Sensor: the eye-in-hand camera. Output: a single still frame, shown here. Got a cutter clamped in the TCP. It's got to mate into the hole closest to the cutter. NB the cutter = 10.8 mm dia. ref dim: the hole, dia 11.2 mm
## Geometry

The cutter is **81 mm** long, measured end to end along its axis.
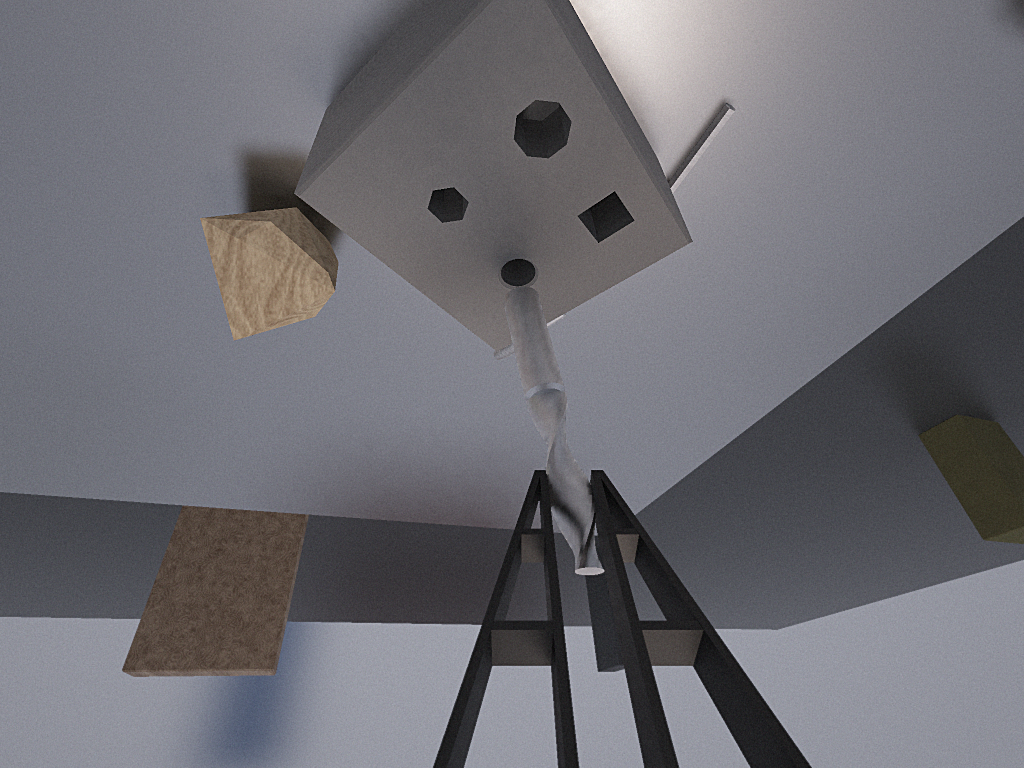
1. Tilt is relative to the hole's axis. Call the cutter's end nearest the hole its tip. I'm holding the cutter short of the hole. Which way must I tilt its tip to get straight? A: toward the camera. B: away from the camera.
B
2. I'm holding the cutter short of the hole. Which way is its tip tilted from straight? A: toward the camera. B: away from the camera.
A
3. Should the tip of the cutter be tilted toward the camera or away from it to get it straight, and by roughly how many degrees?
Away from the camera, 4°
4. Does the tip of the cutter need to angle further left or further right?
Further right
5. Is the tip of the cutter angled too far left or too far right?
Too far left
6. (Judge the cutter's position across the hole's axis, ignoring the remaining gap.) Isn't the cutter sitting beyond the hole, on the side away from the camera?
No
